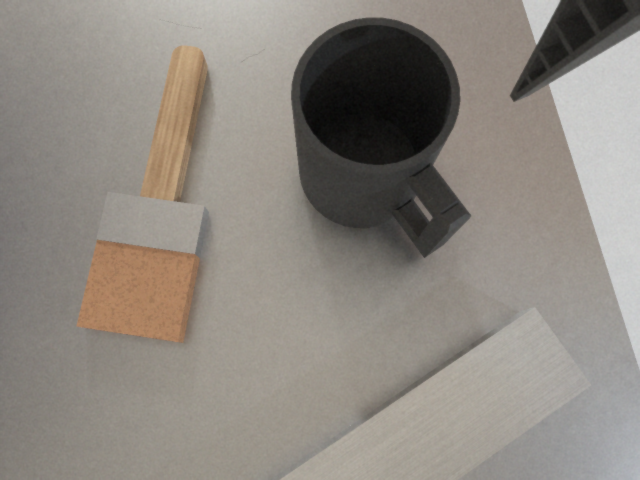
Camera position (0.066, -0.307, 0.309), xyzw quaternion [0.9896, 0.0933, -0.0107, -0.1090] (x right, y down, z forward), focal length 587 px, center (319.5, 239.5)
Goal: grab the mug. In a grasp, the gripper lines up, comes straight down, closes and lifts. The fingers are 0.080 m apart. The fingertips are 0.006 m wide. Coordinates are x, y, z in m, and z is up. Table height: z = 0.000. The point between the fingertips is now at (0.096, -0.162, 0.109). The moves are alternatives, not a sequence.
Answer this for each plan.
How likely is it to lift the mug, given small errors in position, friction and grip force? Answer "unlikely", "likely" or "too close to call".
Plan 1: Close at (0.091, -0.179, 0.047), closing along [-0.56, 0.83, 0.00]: unlikely
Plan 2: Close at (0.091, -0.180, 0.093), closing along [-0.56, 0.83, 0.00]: unlikely
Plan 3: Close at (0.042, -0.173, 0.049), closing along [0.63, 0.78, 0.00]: unlikely
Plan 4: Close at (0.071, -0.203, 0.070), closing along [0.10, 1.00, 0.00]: too close to call
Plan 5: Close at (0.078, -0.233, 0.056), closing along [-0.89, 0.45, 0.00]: unlikely
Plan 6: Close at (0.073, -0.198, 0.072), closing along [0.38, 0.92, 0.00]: likely
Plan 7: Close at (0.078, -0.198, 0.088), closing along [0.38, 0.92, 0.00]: likely
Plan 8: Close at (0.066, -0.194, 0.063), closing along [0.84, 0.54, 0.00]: likely
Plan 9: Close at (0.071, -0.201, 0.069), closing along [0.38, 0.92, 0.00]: likely
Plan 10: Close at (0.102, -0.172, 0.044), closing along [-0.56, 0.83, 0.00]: unlikely
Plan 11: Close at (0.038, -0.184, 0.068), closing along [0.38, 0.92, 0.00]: unlikely
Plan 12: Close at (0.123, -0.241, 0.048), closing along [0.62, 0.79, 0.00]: unlikely
